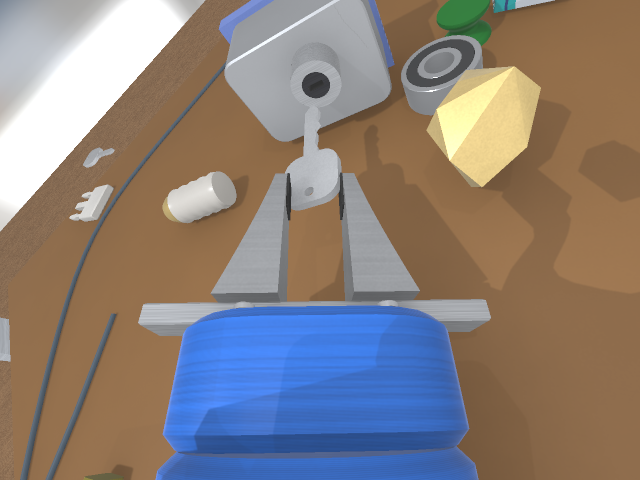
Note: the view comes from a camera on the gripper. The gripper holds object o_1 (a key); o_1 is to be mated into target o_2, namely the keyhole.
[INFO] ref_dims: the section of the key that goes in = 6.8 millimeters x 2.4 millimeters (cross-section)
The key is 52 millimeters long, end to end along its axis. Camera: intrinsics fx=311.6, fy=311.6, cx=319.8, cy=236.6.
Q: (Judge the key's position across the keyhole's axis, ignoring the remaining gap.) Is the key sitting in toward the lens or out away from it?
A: out
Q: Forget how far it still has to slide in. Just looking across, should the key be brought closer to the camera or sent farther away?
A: closer
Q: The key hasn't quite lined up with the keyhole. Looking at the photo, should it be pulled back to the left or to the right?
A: It should be pulled back to the right.
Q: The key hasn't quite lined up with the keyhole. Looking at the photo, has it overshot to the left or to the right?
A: It has overshot to the left.
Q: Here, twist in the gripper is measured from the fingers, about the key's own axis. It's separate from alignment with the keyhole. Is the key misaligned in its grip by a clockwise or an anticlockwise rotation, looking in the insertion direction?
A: Anticlockwise
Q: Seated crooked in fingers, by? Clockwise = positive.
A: -28°
